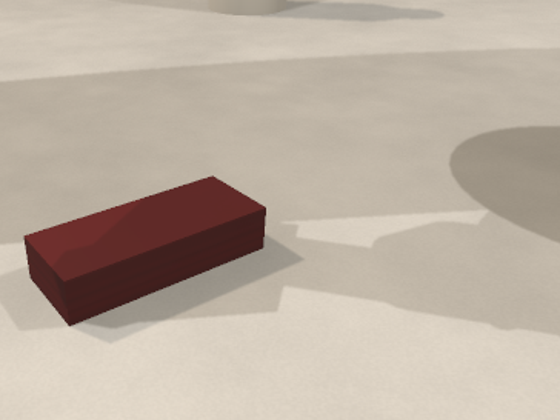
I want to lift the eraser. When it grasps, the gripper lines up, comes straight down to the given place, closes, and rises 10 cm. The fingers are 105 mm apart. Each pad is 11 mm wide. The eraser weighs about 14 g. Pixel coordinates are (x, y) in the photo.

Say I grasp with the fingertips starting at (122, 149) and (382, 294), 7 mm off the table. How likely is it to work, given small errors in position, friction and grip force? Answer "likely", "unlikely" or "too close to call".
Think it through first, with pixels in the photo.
Way in: clear.
The fingers overlap it by 6 mm from their tips.
Width at the pads: 23 mm
Once gripped, the pads press on it head-on.
Weight: about 14 g
Center of mass: (149, 242), 27 mm horizontally from the middle of where it's gripped
The pads can hold that.
Answer: likely
